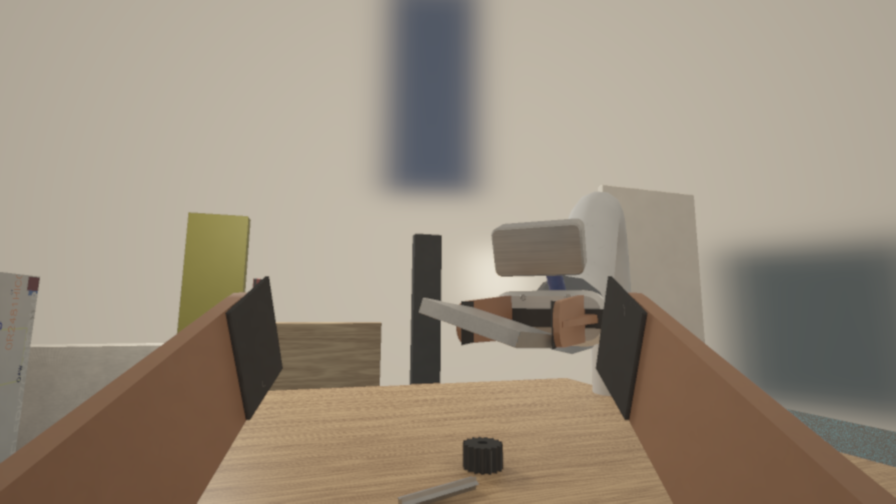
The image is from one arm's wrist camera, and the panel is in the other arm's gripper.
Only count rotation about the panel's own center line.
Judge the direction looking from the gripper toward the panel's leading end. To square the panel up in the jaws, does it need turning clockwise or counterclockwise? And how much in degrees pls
clockwise, 17°
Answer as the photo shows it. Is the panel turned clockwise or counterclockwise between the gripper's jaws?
clockwise
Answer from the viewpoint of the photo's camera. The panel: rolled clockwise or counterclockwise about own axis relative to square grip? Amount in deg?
clockwise, 17°
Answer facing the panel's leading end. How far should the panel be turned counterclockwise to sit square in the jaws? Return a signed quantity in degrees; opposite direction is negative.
17
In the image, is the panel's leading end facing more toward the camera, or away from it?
toward
